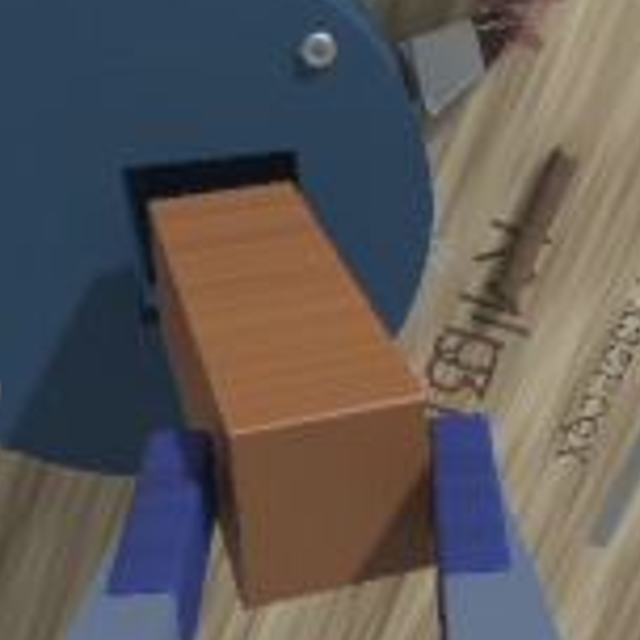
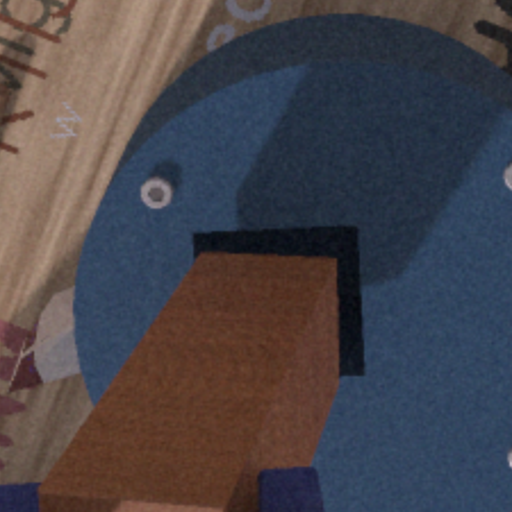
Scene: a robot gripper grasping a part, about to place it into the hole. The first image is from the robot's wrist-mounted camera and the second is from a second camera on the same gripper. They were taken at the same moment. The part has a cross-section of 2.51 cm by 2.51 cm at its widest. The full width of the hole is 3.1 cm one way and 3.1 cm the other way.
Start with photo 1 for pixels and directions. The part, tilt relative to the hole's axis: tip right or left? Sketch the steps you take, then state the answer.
Tip at (225, 256)
50 mm back along its center line: (282, 383)
If it were straight, that would be at (222, 393)
The difference has a component of 59.6 px right
At about 6.94 px/mm, that's 59.6 / 6.94 = 8.6 mm
Its back end leans asin(8.6 / 50) = 10° that way, so its tip points left
Answer: Left
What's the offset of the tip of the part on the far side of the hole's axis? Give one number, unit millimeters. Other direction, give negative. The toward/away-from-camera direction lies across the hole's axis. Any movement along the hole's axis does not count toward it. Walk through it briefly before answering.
Photo 1: tip at (225, 256), hole at (218, 238)
Photo 2: tip at (271, 317), hole at (279, 305)
Let g be the gap along the axis, d the offset away from photo 1's camera, and s the offset to the right in photo 1
s ≈ 1.4 mm
In photo 1 it looks 3.1 mm out along the axis: 0.38 g + 0.92 d - 0.01 s = 3.1
In photo 2 it looks 2.3 mm out along the axis: 0.41 g - 0.91 d = 2.3
Solving: g = 6.8 mm, d = 0.6 mm
Answer: 0.6
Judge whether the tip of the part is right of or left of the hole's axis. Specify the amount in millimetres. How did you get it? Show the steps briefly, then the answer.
Tip at (225, 256), hole at (218, 238)
Gap along the axis ≈ 6.8 mm
Pushed straight in, it lands at (225, 241)
Its miss has a component of 7.6 px right
Scale that way ≈ 5.54 px/mm
Offset = 7.6 / 5.54 = 1.4 mm
Answer: 1.4 mm right
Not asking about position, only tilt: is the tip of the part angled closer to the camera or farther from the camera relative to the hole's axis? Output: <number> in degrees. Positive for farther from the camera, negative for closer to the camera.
1
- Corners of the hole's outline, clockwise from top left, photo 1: (121, 168), (295, 149), (310, 306), (142, 326)
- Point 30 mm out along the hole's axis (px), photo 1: (215, 309)
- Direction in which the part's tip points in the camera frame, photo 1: [-0.31, -0.26, 0.92]
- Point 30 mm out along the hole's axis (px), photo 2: (274, 377)
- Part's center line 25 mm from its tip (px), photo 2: (240, 378)
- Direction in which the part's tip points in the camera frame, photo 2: [0.21, -0.30, 0.93]
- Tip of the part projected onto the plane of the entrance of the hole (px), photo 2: (272, 302)
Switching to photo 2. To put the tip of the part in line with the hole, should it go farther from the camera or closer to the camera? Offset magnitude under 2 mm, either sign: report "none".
none
